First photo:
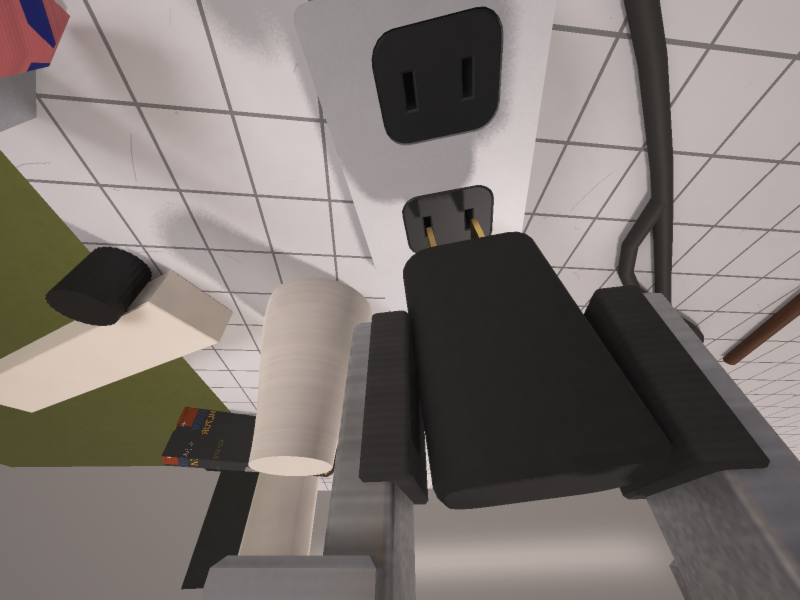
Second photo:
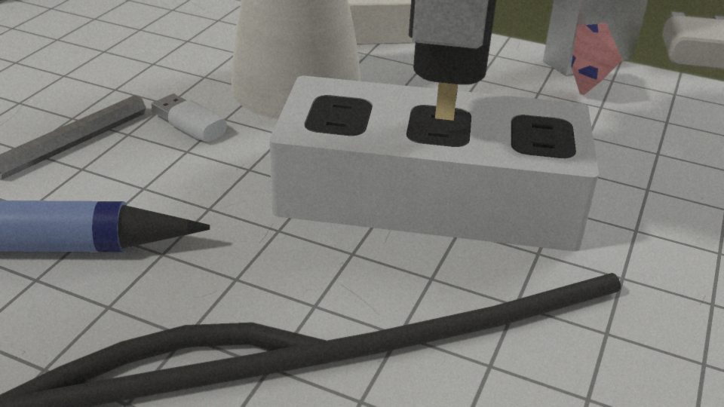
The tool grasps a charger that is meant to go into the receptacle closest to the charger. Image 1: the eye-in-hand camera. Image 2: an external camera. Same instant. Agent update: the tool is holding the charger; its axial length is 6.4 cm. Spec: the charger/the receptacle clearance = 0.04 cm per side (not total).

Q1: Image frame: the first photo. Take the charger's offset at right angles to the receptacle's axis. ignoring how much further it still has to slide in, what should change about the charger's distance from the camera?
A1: make it farther

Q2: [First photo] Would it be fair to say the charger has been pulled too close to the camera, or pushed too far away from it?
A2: pulled

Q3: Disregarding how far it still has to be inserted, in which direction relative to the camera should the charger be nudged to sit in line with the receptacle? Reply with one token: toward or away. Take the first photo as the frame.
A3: away

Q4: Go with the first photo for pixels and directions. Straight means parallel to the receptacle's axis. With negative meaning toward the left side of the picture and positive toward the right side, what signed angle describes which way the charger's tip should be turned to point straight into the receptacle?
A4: +3.5°

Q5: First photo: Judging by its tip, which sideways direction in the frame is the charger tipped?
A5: Left

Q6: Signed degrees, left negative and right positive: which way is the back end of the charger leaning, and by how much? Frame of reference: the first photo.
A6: +3.5°
